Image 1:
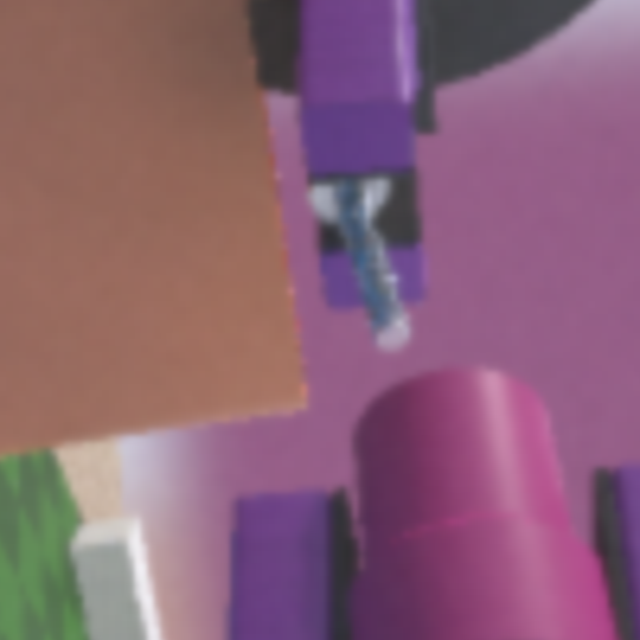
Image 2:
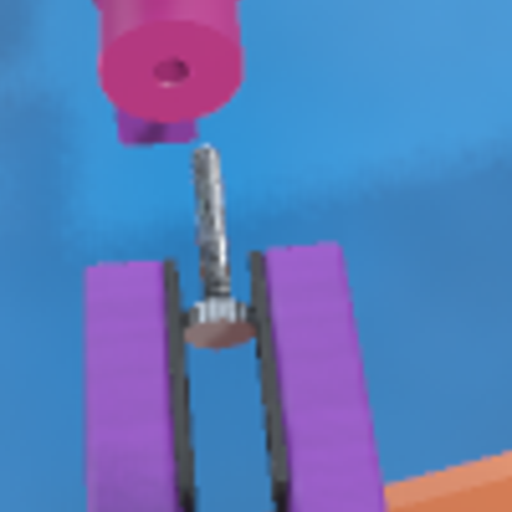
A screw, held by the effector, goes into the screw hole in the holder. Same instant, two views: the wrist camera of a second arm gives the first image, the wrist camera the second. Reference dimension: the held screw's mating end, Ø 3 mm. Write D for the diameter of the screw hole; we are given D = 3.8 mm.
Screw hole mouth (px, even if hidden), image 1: (451, 436)
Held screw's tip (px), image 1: (392, 338)
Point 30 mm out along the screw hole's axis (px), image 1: (413, 193)
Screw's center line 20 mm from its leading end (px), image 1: (346, 185)
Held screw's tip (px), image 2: (205, 153)
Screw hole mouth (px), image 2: (171, 73)
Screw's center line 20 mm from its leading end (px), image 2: (219, 325)
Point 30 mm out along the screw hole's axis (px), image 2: (182, 307)
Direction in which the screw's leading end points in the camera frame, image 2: [-0.04, -0.88, 0.48]
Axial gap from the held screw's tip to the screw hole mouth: 8.6 mm
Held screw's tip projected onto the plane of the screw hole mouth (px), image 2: (201, 94)
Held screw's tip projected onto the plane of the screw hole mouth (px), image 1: (402, 416)
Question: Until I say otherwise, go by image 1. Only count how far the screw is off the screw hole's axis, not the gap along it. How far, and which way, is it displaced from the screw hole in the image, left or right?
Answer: 3.6 mm left
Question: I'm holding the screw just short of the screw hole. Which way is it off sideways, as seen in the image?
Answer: Left.
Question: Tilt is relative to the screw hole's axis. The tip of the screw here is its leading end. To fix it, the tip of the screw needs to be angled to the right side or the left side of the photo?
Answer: It needs to be angled to the left side.
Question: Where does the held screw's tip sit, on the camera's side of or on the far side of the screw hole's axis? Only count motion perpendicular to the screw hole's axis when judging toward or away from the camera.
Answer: Camera's side
